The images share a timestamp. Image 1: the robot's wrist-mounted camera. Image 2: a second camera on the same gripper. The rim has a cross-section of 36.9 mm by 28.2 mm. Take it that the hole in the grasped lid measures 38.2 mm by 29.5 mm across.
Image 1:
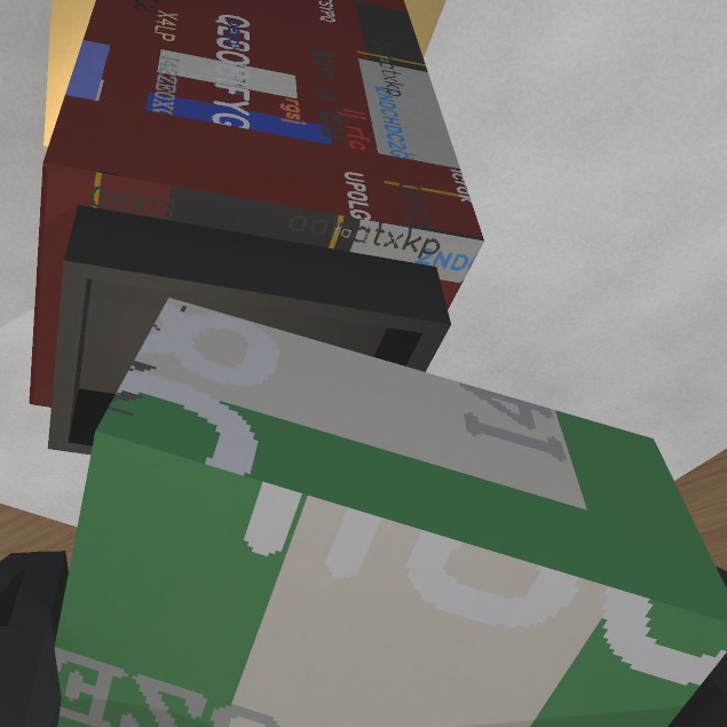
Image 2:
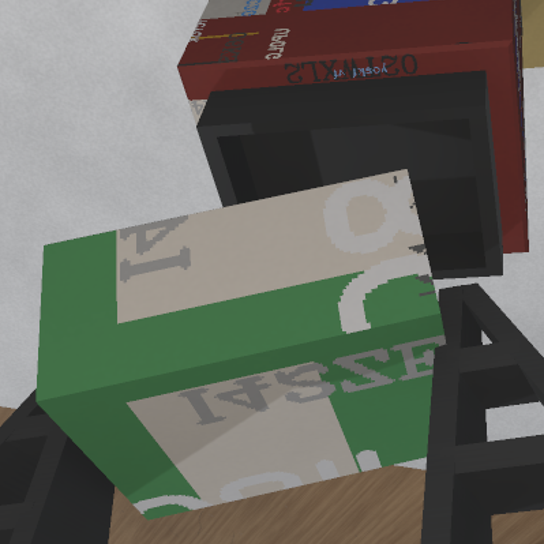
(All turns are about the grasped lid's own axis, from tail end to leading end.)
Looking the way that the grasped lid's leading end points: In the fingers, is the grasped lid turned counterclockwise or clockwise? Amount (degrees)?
Clockwise, 14 deg
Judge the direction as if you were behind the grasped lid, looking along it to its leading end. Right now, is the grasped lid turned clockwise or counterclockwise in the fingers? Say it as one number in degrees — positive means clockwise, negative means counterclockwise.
+14
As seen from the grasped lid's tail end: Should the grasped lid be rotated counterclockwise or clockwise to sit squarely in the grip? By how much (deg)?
Counterclockwise, 14 deg
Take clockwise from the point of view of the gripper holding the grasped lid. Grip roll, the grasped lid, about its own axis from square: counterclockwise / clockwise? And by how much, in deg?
Clockwise, 14 deg
